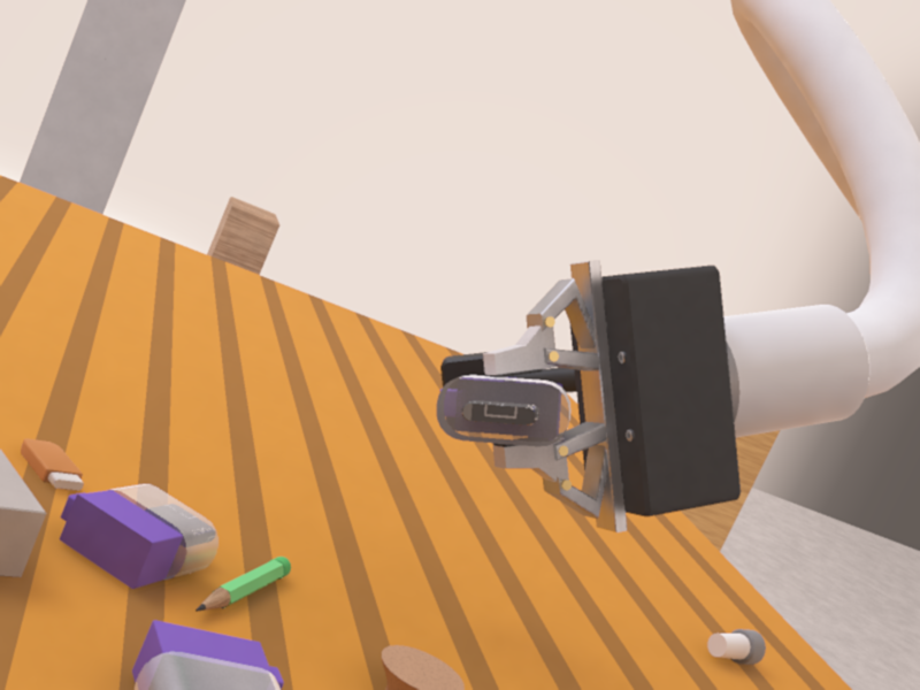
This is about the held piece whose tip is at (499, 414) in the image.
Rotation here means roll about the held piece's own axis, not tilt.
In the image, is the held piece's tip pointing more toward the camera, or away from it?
toward
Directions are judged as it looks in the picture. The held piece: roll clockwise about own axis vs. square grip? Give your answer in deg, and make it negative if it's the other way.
10
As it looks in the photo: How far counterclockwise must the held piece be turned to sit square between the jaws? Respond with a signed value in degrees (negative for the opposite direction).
10
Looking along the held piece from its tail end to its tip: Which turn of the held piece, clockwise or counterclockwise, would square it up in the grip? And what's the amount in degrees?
clockwise, 10 degrees
